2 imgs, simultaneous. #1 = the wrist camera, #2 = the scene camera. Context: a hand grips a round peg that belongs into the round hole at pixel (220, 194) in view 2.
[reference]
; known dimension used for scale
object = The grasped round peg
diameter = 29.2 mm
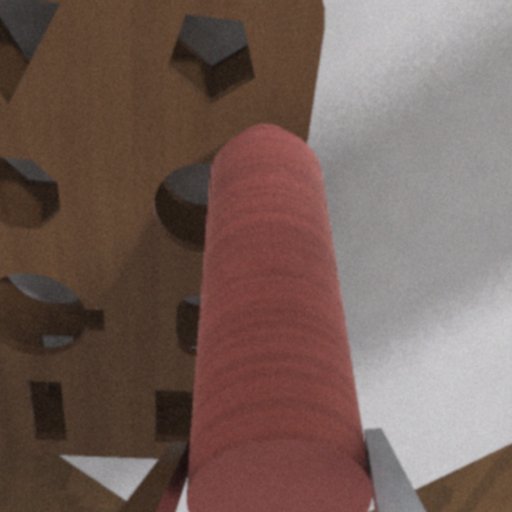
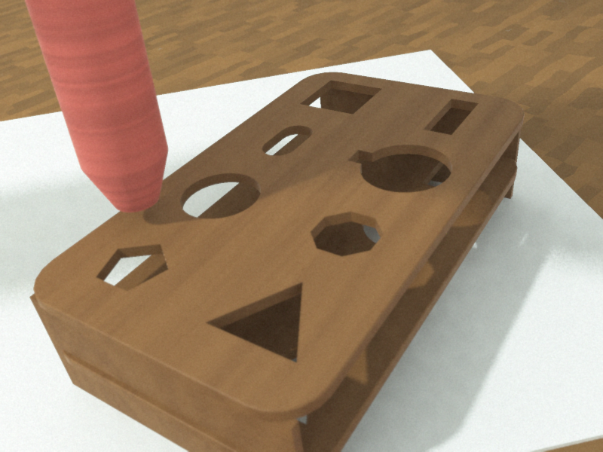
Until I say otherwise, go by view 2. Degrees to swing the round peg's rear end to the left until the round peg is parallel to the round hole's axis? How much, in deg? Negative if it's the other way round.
2
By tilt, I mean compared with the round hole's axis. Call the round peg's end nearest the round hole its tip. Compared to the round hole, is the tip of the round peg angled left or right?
Left.
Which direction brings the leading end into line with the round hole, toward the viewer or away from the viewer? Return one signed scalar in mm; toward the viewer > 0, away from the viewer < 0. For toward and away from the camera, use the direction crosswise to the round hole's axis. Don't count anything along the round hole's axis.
-3.9
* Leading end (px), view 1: [265, 151]
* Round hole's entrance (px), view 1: [203, 210]
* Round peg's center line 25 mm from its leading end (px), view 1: [267, 196]
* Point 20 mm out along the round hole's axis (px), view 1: [201, 245]
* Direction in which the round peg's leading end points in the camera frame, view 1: [-0.05, -0.68, 0.73]
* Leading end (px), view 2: [136, 199]
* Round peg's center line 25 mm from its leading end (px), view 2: [119, 135]
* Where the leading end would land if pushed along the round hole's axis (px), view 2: [143, 219]
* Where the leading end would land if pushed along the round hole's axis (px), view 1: [264, 137]
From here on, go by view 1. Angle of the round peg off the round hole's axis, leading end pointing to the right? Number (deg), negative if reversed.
1
